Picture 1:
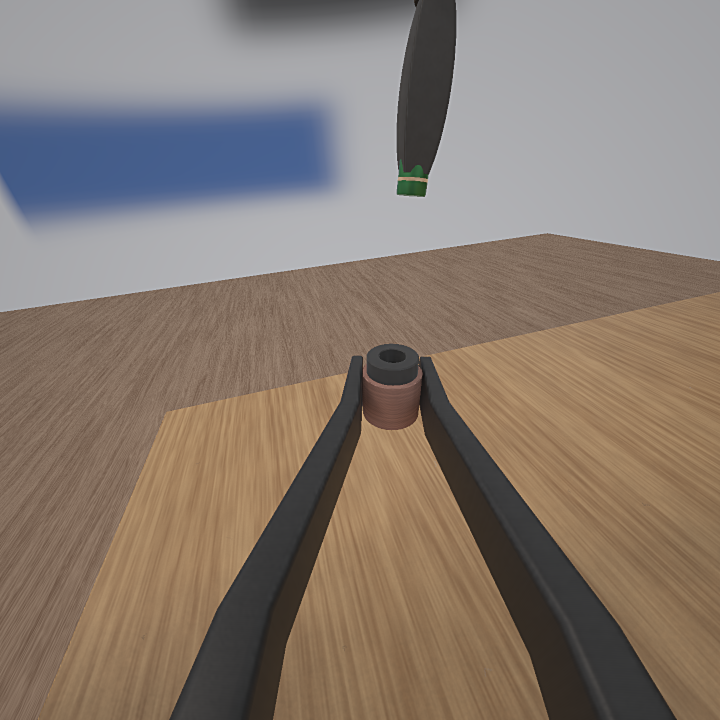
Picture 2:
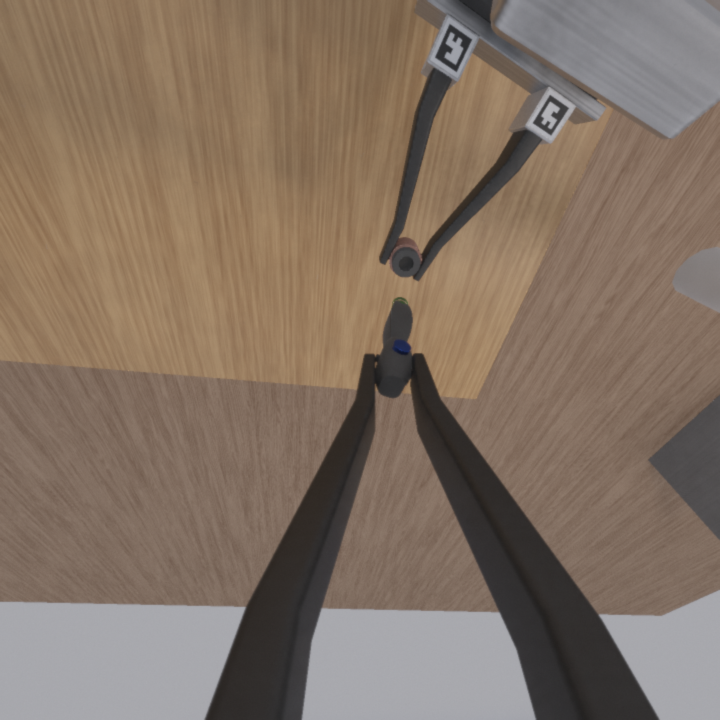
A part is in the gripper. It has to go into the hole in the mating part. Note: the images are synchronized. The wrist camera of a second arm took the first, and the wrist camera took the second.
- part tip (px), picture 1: (410, 195)
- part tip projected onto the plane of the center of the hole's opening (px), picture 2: (394, 272)
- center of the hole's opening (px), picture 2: (406, 264)
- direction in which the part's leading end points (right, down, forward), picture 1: [-0.07, 0.90, 0.44]
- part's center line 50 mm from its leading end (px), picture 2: (393, 365)
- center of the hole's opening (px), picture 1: (392, 355)
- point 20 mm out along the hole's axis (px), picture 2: (409, 275)
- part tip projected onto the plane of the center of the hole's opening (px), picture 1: (402, 344)
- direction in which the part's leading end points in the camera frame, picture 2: [0.15, -0.60, 0.79]
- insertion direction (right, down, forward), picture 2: [0.04, -0.57, 0.82]
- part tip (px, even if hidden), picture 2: (399, 304)

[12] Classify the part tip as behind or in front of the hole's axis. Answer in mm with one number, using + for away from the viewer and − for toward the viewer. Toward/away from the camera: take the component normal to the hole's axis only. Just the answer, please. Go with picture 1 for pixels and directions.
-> +8

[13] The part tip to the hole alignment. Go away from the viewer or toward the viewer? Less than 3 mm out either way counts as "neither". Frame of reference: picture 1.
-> toward
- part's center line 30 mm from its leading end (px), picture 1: (428, 50)

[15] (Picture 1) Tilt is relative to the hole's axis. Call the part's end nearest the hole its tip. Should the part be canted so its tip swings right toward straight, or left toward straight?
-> Right

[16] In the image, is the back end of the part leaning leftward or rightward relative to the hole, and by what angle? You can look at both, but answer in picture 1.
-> Rightward, 4°

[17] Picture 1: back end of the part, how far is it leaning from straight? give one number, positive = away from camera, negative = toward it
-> +5°

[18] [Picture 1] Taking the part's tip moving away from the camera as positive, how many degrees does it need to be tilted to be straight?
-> 5°

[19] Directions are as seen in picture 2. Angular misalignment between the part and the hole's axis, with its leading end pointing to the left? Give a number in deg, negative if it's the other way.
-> -7

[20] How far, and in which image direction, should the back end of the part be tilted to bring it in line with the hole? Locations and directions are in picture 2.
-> 7° to the right

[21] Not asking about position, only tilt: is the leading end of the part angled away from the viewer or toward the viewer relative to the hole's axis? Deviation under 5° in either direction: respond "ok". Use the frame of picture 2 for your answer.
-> ok
